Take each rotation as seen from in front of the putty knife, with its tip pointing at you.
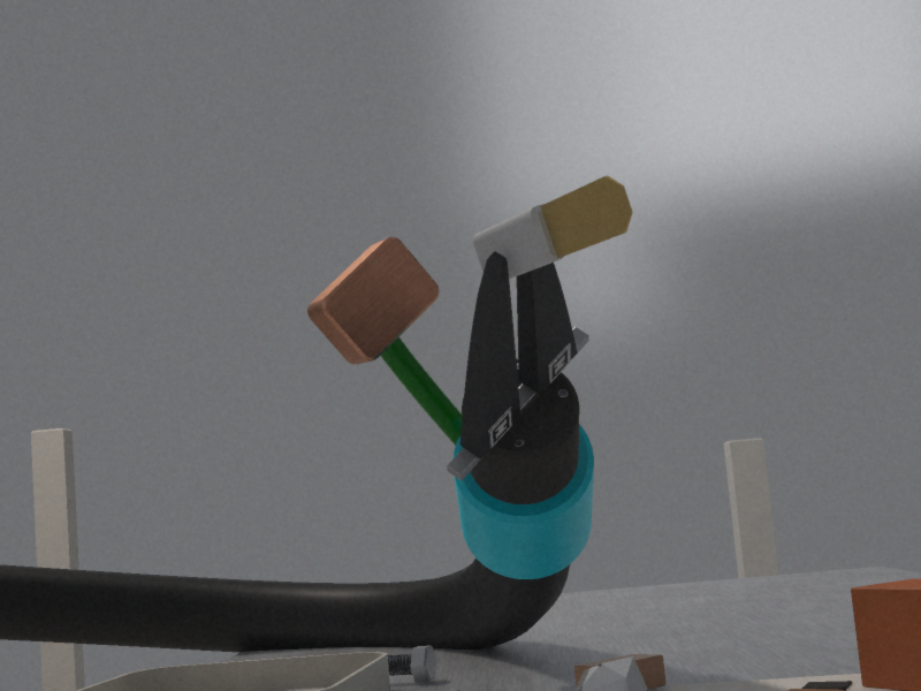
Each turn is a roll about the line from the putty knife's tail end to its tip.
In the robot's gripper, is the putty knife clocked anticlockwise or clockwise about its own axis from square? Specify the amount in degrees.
25° clockwise
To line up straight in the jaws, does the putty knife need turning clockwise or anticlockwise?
Anticlockwise
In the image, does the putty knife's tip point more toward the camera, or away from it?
Toward
